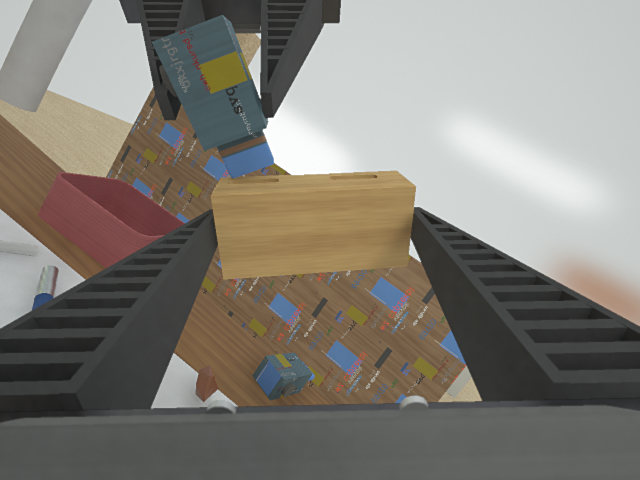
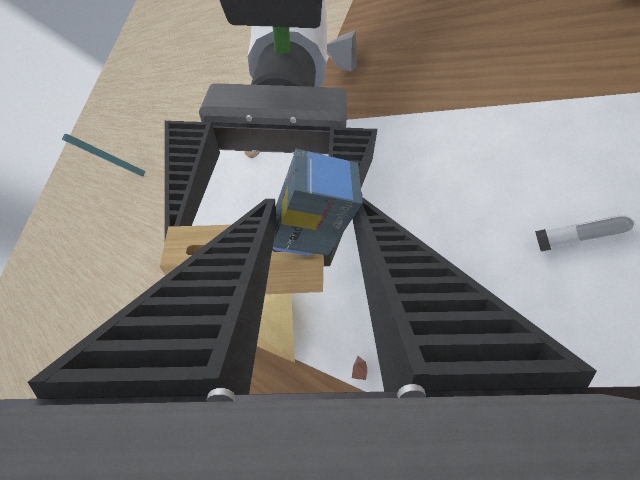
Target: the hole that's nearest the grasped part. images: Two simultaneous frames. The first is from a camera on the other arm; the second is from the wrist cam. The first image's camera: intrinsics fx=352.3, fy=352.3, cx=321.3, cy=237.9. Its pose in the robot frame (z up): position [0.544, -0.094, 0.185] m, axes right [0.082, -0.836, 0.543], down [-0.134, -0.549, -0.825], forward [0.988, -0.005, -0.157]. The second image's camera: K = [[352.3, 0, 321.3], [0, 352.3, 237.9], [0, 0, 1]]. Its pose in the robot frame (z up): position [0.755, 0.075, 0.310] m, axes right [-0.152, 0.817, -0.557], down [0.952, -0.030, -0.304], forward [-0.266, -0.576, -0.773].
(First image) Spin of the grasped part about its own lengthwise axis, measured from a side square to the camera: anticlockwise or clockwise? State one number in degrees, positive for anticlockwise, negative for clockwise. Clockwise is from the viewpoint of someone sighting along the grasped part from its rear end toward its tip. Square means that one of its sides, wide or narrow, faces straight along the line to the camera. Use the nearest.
-10
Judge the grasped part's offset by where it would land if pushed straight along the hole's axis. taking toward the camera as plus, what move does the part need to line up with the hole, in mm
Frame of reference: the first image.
+4.3 mm
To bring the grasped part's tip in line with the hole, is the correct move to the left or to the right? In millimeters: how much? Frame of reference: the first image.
0.3 mm left
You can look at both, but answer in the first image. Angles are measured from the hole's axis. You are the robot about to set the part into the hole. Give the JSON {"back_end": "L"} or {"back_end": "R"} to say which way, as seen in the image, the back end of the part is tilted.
{"back_end": "L"}
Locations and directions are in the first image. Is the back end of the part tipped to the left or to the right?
left
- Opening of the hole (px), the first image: [253, 181]
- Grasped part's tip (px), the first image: [253, 170]
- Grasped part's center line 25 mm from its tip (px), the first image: [231, 118]
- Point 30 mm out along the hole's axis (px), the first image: [247, 114]
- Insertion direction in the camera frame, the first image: [0.01, 0.90, 0.43]
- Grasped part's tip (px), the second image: [292, 248]
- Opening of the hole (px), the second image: [292, 246]
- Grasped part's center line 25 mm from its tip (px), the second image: [305, 223]
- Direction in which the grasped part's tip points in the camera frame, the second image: [-0.32, 0.53, 0.79]
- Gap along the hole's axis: 4.2 mm
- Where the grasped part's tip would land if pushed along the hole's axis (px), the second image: [292, 252]
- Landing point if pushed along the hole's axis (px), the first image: [254, 178]
